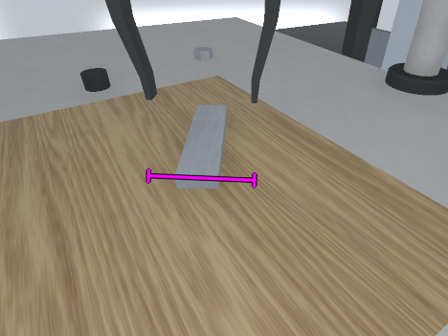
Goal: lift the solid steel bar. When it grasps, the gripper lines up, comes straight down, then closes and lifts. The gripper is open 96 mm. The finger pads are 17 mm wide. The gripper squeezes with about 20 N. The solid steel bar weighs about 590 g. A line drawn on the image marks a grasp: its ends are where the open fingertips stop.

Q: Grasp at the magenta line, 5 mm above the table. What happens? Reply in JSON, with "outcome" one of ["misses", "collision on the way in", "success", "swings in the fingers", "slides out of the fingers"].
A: {"outcome": "swings in the fingers"}
